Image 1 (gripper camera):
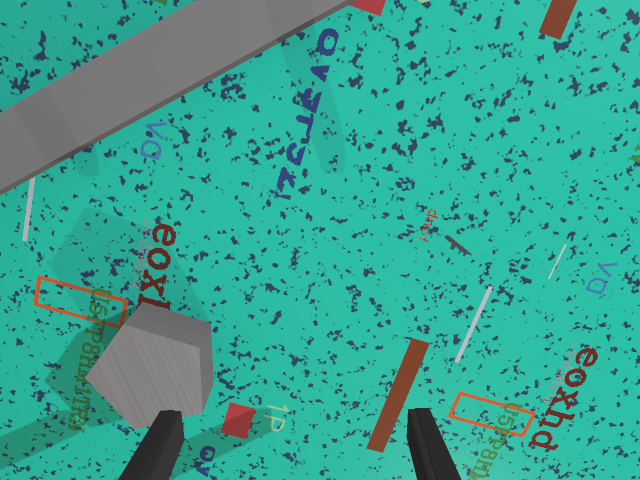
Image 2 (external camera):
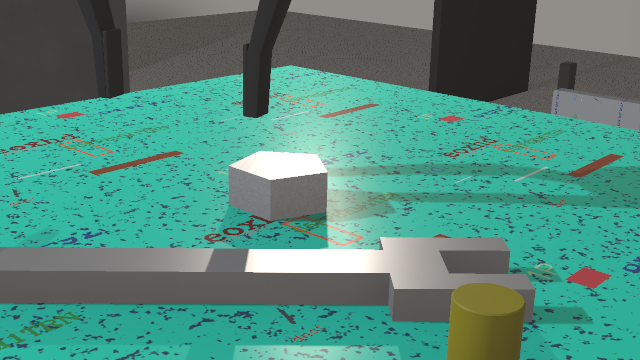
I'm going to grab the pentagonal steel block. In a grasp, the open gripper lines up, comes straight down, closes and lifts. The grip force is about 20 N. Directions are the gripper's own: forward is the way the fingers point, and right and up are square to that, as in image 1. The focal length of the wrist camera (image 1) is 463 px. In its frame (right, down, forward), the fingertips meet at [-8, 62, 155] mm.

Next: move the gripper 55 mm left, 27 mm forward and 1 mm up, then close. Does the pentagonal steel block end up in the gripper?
Yes.

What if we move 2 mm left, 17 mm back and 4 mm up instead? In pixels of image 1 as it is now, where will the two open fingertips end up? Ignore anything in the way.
[159, 451] and [410, 449]

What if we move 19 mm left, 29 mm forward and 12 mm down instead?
[160, 401] and [346, 399]
